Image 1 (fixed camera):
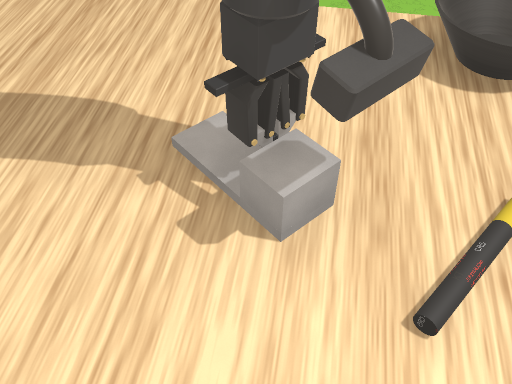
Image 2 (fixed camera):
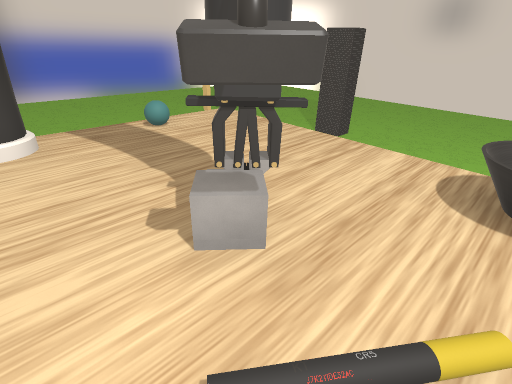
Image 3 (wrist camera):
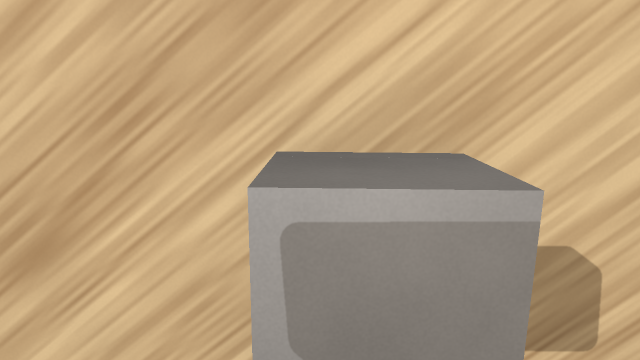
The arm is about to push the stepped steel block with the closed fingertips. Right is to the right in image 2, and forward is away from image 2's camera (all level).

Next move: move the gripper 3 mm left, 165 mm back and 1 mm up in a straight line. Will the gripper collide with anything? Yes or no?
Yes
